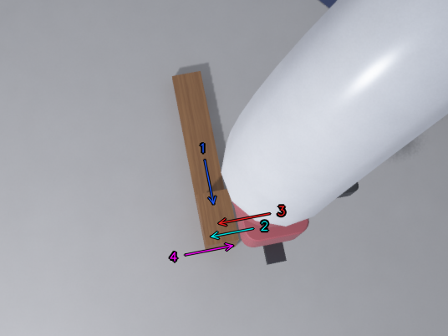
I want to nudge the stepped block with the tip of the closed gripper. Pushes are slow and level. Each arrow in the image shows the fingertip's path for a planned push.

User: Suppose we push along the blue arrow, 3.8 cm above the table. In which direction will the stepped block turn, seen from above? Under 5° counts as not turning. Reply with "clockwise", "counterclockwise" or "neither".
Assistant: neither
